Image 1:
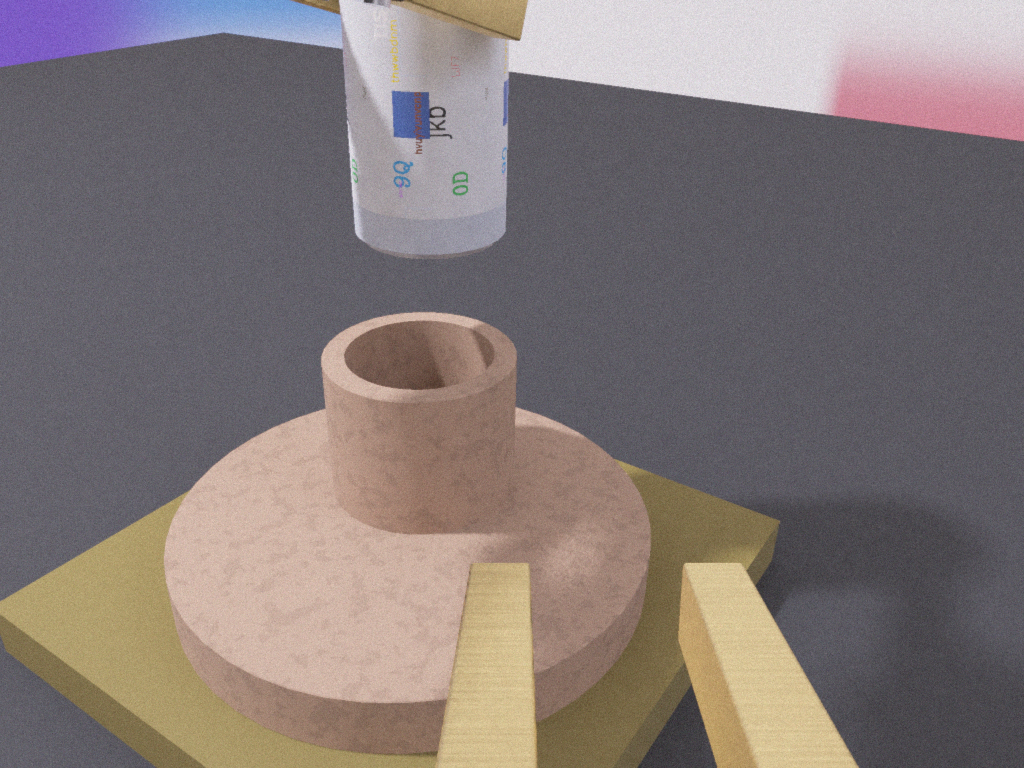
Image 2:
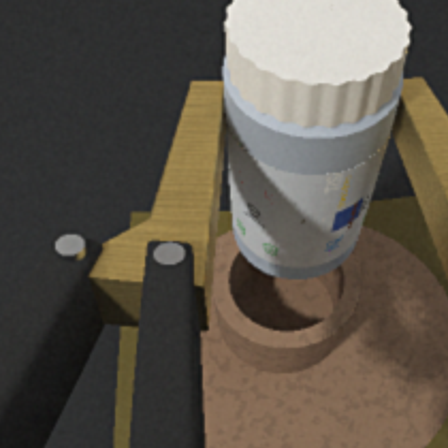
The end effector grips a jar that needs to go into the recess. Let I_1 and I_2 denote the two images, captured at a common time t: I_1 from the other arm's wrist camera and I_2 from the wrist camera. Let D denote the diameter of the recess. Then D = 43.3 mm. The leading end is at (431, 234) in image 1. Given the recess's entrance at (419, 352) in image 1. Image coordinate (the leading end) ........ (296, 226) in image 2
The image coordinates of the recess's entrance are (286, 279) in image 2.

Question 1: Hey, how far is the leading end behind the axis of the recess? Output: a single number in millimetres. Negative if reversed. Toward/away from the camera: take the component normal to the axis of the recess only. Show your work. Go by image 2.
Image 2: leading end at (296, 226), recess at (286, 279)
Image 1: leading end at (431, 234), recess at (419, 352)
Let g be the gap along the axis, d the offset away from image 2's camera, and s the offset to the right in image 2
s ≈ 0.9 mm
In image 2 it looks 17.9 mm out along the axis: 0.39 g + 0.92 d = 17.9
In image 1 it looks 32.1 mm out along the axis: 0.89 g + 0.29 d - 0.36 s = 32.1
Solving: g = 34.9 mm, d = 4.7 mm
=> 4.7

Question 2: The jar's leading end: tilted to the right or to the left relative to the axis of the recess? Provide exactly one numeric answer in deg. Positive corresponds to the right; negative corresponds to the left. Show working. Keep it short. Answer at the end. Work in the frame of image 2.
Leading end at (296, 226)
50 mm back along its center line: (307, 132)
If it were straight, that would be at (307, 132)
The difference has a component of 0.0 px to the right
At about 3.94 px/mm, that's 0.0 / 3.94 = 0.0 mm
Its rear end leans asin(0.0 / 50) = 0° that way
=> 0

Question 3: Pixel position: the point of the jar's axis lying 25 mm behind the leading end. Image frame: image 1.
(428, 142)

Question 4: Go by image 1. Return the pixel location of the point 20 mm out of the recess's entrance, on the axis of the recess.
(417, 288)

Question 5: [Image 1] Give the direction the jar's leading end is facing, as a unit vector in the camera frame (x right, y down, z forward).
[-0.02, 0.87, 0.49]

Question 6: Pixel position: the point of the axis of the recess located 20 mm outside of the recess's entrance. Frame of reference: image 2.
(289, 257)

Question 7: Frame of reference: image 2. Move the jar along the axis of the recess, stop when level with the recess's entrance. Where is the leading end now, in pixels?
(290, 268)

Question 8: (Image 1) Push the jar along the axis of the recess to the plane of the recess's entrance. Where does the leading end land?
(433, 348)
